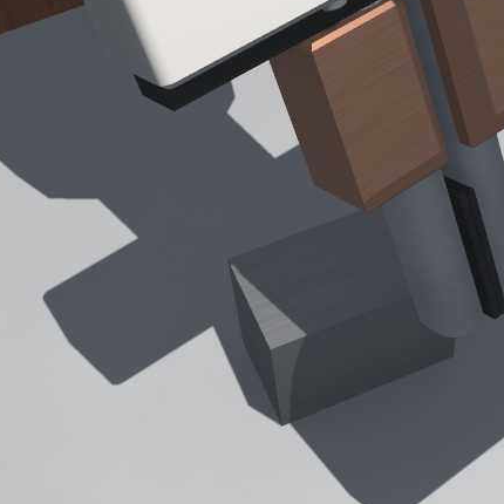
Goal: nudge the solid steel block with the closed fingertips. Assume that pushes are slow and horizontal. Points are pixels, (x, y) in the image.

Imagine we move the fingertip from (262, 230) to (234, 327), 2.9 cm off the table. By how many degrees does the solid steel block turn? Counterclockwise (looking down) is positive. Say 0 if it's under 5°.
30
